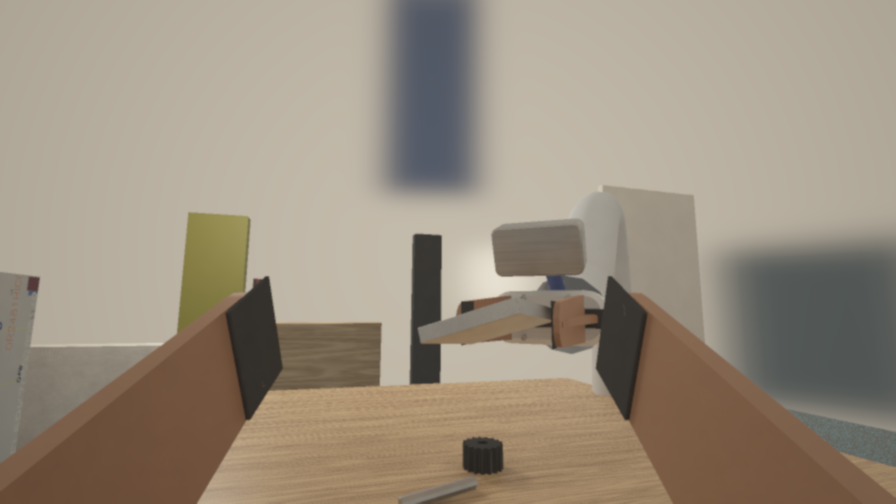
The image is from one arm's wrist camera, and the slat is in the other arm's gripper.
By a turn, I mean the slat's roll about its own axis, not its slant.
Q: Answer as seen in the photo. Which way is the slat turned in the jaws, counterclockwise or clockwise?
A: counterclockwise

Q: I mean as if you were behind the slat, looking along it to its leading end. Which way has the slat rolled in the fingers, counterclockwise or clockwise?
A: clockwise

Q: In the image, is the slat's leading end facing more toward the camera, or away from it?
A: toward
